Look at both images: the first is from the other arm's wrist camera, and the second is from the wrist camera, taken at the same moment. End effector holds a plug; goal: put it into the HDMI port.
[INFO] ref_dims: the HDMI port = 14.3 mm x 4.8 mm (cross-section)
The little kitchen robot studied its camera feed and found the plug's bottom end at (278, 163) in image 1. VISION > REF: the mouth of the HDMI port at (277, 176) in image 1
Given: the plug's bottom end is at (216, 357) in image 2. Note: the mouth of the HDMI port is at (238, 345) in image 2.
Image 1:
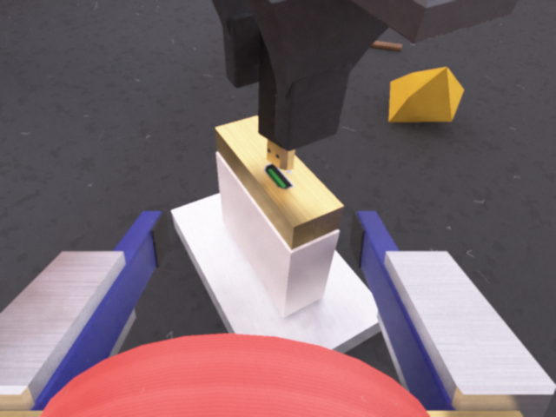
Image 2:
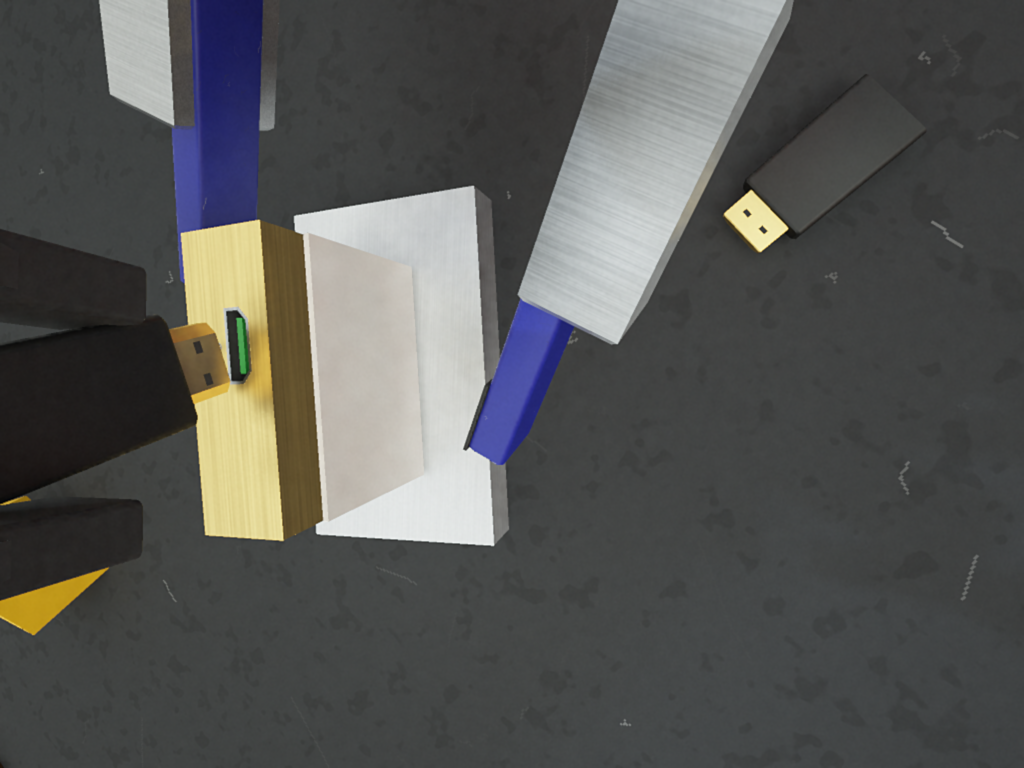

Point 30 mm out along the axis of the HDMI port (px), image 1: (280, 103)
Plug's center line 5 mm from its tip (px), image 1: (278, 150)
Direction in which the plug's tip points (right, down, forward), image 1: [-0.04, 0.88, 0.48]
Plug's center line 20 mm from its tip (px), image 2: (103, 391)
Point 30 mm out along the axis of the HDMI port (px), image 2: (69, 342)
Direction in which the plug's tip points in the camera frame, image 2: [0.42, -0.32, 0.85]
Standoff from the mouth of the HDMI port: 3.8 mm
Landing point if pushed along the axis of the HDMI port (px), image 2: (232, 357)
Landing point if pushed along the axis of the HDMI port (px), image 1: (277, 171)

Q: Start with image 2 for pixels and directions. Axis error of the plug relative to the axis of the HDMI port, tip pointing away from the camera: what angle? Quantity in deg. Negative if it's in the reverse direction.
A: -8

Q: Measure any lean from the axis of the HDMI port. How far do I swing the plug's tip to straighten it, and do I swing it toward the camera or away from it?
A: 8°, away from the camera

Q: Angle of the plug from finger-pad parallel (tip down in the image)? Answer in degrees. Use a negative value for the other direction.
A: -20

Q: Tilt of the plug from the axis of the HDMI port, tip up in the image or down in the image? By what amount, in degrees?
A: 15° up

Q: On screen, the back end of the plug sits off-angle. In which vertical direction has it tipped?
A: Down

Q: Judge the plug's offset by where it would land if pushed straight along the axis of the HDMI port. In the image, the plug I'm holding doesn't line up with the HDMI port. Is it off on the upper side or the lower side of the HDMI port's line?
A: lower

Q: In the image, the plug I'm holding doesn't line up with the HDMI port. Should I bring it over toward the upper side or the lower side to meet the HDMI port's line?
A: upper

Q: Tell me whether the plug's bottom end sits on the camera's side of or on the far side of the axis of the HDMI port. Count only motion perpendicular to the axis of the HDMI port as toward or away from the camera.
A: Far side

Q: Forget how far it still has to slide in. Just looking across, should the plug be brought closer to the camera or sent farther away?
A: closer
